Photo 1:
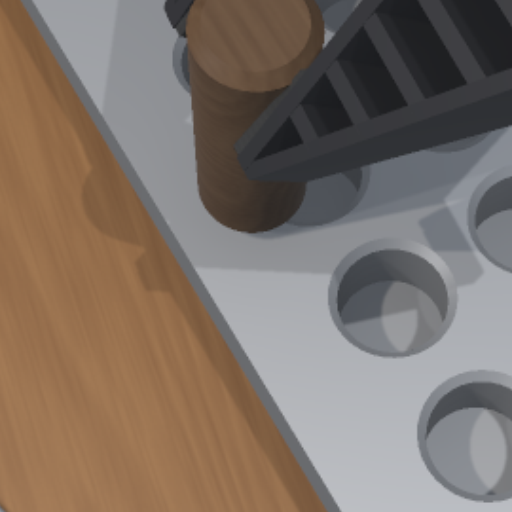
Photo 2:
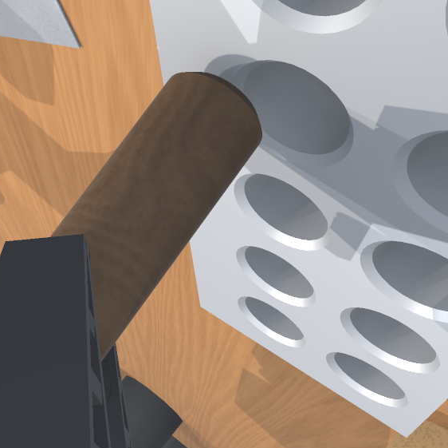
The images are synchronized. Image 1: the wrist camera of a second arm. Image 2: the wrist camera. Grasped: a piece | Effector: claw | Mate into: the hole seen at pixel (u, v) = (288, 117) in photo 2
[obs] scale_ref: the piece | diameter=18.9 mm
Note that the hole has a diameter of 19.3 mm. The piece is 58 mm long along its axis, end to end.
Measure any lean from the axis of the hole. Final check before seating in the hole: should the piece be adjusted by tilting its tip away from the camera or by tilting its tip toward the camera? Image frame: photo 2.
It should be adjusted by tilting its tip 5° away from the camera.
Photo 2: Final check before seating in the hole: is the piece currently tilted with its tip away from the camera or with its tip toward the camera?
It is tilted with its tip 5° toward the camera.
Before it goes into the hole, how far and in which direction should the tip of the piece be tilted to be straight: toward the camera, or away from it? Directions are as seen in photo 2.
5° away from the camera
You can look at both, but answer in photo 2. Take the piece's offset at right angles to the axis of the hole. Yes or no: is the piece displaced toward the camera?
No
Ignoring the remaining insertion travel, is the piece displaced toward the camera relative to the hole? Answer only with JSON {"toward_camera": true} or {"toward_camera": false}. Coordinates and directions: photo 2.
{"toward_camera": false}
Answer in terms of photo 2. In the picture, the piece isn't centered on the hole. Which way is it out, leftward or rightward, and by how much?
Leftward, 10.1 mm
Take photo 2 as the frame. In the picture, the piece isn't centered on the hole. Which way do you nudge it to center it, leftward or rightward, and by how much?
Rightward, 10.1 mm
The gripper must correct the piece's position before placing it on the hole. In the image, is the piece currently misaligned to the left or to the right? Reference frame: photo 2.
To the left
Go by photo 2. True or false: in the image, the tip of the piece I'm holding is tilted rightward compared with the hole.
False
